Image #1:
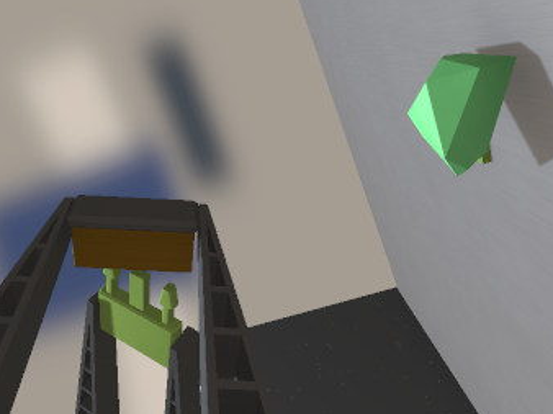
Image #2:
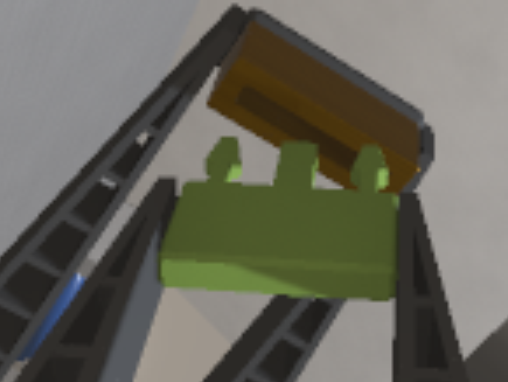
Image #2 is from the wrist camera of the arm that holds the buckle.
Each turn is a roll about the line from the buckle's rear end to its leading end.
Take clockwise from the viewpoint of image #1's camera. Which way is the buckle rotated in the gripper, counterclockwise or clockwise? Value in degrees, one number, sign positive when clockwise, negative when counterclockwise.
0.0
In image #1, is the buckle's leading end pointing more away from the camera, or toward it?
toward
